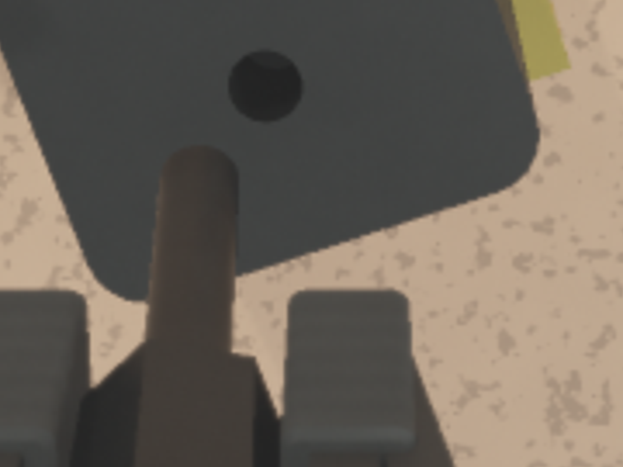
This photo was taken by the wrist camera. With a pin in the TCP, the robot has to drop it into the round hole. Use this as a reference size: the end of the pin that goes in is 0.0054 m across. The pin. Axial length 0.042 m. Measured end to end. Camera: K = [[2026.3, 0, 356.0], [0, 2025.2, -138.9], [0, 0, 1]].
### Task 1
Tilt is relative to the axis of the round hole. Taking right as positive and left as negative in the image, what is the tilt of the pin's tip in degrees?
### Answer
-5.5°

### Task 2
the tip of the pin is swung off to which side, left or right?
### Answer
left

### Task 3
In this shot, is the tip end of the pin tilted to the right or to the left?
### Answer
It's tilted to the left.

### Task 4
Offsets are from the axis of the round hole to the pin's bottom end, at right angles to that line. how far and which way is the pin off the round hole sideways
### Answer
3.2 mm left

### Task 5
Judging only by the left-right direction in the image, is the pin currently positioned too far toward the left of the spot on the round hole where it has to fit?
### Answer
Yes

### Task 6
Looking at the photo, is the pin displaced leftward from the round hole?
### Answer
Yes

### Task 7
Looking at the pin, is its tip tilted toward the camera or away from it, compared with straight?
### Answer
toward

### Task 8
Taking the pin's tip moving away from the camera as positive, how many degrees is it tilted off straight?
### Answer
-12.0°

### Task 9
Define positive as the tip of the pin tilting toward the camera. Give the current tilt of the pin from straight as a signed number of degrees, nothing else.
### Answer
12.0

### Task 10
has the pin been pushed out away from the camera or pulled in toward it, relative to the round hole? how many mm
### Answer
pushed out away from the camera, 0.9 mm
